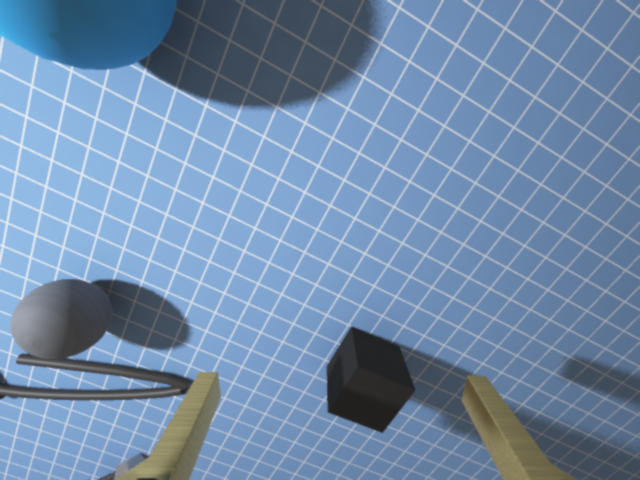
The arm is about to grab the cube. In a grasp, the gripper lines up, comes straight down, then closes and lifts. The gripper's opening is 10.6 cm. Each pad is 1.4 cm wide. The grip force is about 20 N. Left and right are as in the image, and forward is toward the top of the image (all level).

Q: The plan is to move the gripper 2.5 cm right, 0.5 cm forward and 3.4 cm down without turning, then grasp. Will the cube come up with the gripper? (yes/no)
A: no

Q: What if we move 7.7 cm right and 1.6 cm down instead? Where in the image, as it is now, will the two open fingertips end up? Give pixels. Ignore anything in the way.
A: [390, 359] and [609, 362]

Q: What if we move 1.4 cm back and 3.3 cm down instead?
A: [241, 357] and [433, 360]

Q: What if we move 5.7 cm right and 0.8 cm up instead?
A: [353, 402] and [614, 405]

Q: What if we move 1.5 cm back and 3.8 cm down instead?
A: [244, 353] and [430, 356]

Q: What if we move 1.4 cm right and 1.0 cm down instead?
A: [257, 367] and [484, 370]

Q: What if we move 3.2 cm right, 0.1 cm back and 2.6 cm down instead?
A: [297, 347] and [503, 350]
